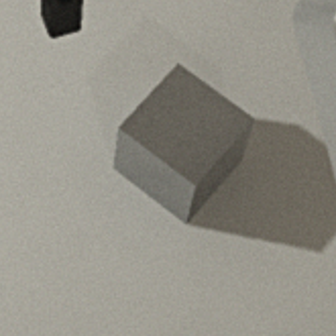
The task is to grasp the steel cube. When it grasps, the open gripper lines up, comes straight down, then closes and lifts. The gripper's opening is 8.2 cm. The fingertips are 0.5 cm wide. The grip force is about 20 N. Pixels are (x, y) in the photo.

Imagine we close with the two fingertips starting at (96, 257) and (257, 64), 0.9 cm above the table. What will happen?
It's held firmly, and lifts cleanly.
